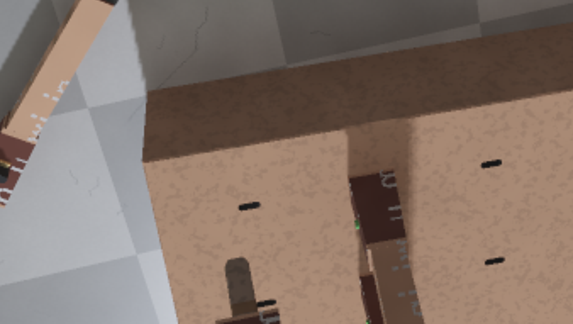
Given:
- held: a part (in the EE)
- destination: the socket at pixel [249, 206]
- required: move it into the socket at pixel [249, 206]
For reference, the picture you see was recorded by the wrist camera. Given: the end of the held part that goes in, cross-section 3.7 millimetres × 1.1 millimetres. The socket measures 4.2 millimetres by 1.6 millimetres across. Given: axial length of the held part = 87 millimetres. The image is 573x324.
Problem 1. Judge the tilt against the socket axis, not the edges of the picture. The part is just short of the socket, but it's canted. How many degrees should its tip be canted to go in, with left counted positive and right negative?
-6°
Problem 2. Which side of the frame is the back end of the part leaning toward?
Right
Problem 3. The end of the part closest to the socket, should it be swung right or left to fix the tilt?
It should be swung right.
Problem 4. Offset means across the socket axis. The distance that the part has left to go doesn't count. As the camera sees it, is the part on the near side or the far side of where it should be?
the near side
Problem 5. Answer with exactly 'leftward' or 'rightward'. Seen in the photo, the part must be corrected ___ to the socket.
rightward
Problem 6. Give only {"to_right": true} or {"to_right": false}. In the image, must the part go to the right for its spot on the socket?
{"to_right": true}
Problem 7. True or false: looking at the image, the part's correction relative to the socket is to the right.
True
